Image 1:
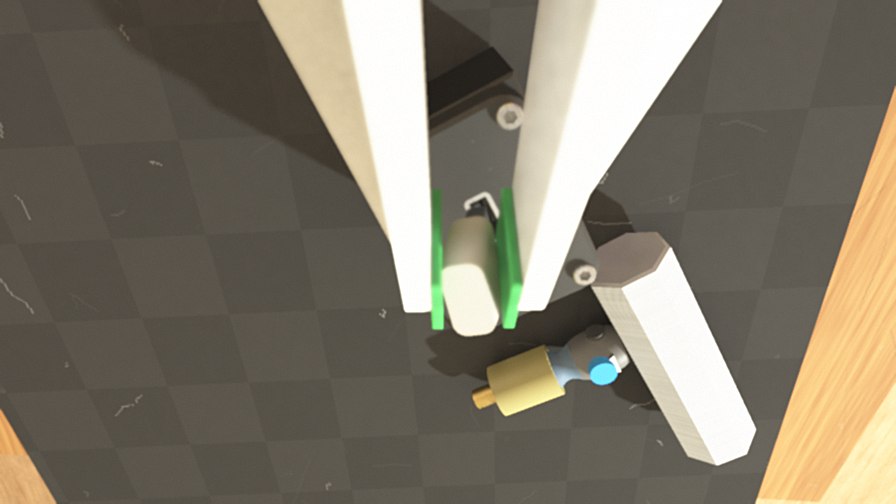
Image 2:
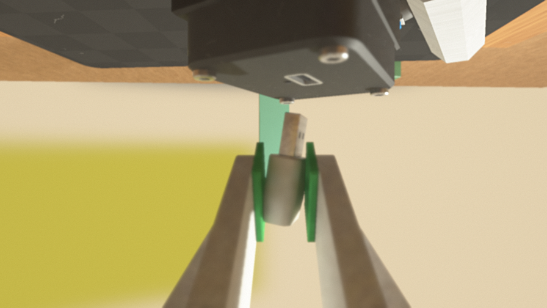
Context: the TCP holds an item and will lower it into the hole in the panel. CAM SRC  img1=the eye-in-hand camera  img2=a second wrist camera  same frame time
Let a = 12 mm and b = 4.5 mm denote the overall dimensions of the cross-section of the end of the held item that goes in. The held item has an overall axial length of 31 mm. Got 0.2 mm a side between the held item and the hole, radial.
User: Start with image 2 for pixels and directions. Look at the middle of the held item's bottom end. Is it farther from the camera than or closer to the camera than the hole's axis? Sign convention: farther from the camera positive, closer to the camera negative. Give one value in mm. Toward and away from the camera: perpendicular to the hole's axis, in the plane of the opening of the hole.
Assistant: -2.4
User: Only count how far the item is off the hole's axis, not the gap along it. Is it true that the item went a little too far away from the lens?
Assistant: No
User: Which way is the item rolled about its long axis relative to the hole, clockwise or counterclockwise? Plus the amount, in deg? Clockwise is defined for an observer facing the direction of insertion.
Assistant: 14 deg clockwise
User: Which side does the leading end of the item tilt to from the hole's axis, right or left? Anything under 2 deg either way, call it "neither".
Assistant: right
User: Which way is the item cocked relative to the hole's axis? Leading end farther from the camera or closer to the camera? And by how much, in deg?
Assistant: 1 deg closer
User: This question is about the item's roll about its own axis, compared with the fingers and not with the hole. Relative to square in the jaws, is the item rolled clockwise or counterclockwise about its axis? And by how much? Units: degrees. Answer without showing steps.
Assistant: 14 deg counterclockwise
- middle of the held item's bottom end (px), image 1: (481, 229)
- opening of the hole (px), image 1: (487, 219)
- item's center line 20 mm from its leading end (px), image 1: (473, 271)
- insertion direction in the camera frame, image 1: [-0.01, -0.46, 0.89]
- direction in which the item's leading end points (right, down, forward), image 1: [0.14, -0.48, 0.87]
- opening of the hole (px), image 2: (304, 79)
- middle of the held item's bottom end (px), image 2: (297, 115)
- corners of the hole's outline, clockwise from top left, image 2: (287, 76), (303, 74), (319, 83), (305, 84)
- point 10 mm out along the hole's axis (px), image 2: (304, 113)
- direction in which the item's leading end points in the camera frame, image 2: [0.15, -0.99, -0.04]
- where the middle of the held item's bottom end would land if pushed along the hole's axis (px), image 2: (296, 78)
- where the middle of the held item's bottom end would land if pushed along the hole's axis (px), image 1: (479, 211)
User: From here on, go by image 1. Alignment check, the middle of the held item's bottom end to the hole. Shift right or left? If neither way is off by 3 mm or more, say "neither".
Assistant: neither
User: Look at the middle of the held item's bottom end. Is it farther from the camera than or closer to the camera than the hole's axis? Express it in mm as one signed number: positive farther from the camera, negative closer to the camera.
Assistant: -2.6
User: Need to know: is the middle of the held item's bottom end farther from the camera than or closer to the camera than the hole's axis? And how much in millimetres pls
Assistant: 2.6 mm closer
